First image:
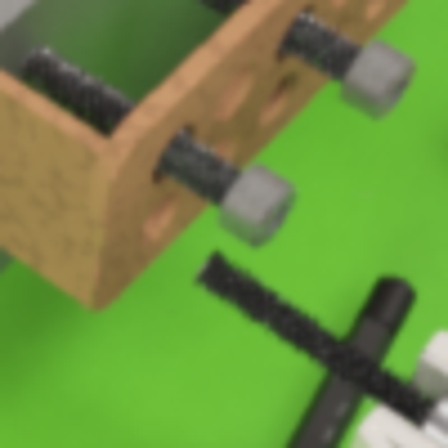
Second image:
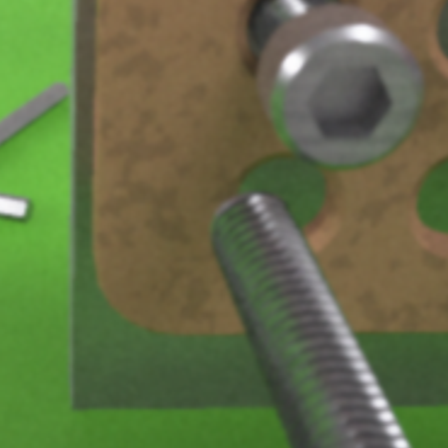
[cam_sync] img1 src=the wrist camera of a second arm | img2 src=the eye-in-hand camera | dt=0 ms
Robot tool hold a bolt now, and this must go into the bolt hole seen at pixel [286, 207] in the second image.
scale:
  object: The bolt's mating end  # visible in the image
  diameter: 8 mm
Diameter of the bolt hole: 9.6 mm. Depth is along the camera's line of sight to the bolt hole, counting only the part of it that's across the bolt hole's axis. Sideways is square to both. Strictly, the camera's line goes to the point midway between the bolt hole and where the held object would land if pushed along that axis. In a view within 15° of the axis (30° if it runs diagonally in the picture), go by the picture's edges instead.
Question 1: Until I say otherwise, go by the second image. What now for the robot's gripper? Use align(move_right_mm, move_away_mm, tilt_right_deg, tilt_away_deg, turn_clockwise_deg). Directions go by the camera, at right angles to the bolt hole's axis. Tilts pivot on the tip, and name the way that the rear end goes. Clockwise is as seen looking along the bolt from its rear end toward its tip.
align(3.7, 5.9, -1, -9, 0)
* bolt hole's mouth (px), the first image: (161, 217)
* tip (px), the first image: (204, 265)
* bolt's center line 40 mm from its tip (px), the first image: (409, 405)
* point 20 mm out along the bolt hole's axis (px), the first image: (256, 280)
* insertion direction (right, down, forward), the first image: [-0.74, -0.53, 0.42]
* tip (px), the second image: (250, 226)
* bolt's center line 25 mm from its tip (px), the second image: (329, 403)
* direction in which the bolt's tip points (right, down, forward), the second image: [-0.08, -0.51, 0.86]
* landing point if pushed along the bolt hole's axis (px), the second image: (229, 173)
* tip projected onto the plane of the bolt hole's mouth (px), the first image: (143, 225)
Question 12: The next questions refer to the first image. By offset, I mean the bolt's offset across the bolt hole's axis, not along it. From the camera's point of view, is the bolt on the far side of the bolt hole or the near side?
The near side
